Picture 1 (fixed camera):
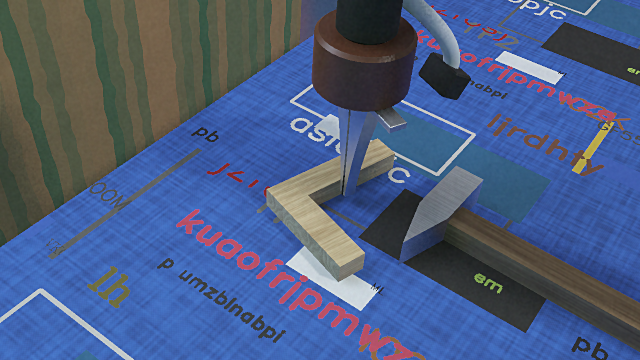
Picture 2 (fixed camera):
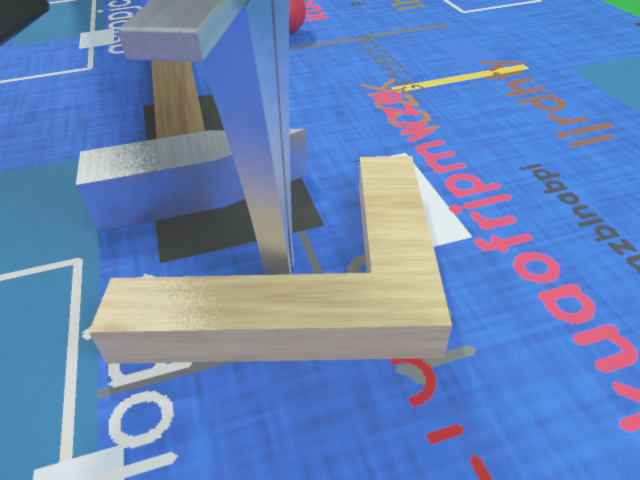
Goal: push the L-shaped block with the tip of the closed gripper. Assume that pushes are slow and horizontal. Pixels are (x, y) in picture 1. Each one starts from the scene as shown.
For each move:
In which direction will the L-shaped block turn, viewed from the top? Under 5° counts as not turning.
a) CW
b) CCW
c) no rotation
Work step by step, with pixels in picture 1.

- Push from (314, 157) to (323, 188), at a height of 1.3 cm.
Center of mass: (328, 199)
Looking along the push, its line passes 0.2 cm right of the center of mass.
That leaves almost no lever to turn it.
Answer: c

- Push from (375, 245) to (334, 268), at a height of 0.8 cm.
Center of mass: (328, 199)
Looking along the push, its line passes 6.4 cm left of the center of mass.
Pushing on the left turns it clockwise.
Answer: a

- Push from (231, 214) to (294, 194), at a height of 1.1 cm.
Center of mass: (328, 199)
Looking along the push, its line passes 1.6 cm left of the center of mass.
Pushing on the left turns it clockwise.
Answer: a

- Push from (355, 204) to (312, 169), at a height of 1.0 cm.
Center of mass: (328, 199)
Looking along the push, its line passes 1.4 cm right of the center of mass.
Pushing on the right turns it counterclockwise.
Answer: b

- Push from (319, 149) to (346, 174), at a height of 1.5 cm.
Center of mass: (328, 199)
Looking along the push, its line passes 3.0 cm left of the center of mass.
Pushing on the left turns it clockwise.
Answer: a
